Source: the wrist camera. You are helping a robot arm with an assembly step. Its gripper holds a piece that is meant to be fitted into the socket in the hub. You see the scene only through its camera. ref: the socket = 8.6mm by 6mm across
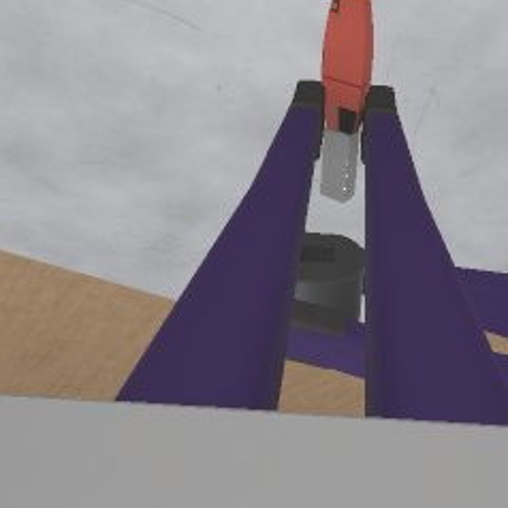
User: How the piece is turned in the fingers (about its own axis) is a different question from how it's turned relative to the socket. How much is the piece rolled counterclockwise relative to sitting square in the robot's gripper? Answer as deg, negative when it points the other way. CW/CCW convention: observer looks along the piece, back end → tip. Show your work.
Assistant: Across its tip, its midline runs from [325, 190] to [349, 200]
Square in the fingers, that would run from [322, 194] to [351, 196]
So it's rolled about 31° clockwise
Final answer: -31
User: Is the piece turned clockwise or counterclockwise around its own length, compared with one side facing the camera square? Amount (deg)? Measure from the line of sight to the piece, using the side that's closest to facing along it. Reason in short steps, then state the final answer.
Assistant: Across its tip, its midline runs from [325, 190] to [349, 200]
Square to the camera, that would run from [322, 194] to [351, 196]
So it's rolled about 31° clockwise
Final answer: Clockwise, 31 degrees
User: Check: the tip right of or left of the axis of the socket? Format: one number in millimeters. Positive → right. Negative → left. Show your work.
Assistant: Tip at [337, 195], socket at [317, 253]
Gap along the axis ≈ 11.7 mm
Pushed straight in, it lands at [335, 230]
Its miss has a component of 17.4 px right
Scale that way ≈ 3.83 px/mm
Offset = 17.4 / 3.83 = 4.5 mm
Final answer: 4.5
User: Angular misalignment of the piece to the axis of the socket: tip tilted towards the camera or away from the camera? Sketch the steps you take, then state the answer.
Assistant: Tip at [337, 195]
30 mm back along its center line: [345, 87]
If it were straight, that would be at [341, 90]
The difference has a component of 3.5 px away from the camera
At about 1.8 px/mm, that's 3.5 / 1.8 = 1.9 mm
Its back end leans asin(1.9 / 30) = 4° that way, so its tip points towards the camera
Final answer: Towards
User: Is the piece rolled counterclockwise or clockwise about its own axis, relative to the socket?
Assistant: Clockwise
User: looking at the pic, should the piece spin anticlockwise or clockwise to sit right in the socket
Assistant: anticlockwise
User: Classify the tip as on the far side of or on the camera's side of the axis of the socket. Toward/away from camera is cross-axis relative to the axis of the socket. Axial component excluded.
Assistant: Far side
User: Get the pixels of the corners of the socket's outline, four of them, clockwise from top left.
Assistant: [301, 244], [334, 246], [333, 262], [299, 261]
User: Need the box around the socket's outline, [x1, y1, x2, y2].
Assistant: [299, 244, 334, 262]
